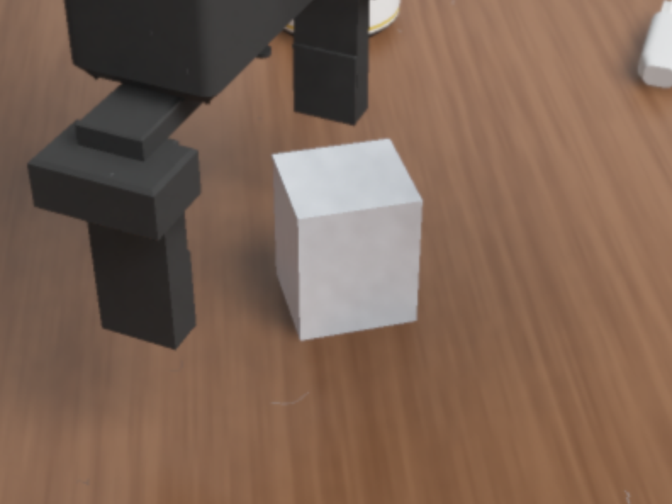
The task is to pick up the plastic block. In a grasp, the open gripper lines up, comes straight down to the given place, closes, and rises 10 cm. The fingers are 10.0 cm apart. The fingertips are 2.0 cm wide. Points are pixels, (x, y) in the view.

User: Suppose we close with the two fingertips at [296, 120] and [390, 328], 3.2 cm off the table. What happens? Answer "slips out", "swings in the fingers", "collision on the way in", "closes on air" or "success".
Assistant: success
